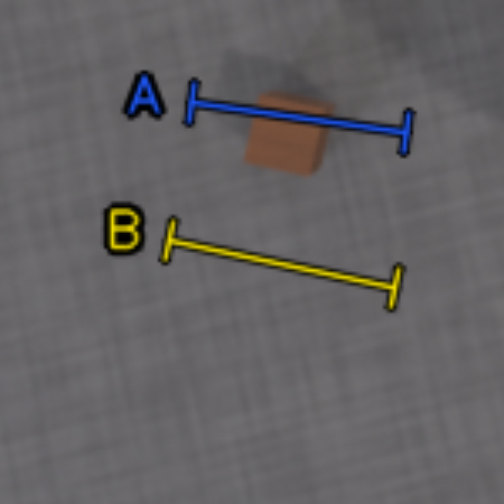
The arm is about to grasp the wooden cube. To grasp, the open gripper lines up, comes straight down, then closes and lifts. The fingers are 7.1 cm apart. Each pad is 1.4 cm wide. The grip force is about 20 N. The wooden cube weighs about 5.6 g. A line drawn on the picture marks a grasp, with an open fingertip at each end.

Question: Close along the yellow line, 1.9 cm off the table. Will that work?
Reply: No.
